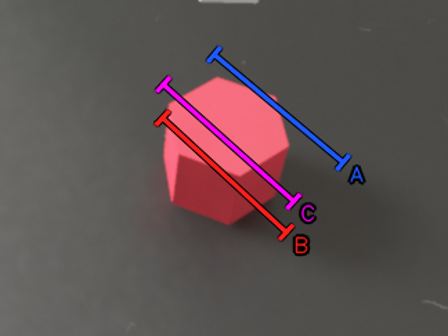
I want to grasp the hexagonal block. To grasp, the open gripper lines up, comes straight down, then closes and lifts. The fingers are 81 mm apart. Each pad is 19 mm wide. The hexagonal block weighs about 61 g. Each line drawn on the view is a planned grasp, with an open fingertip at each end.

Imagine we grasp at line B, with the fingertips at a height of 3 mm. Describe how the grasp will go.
It's held firmly, and lifts cleanly.
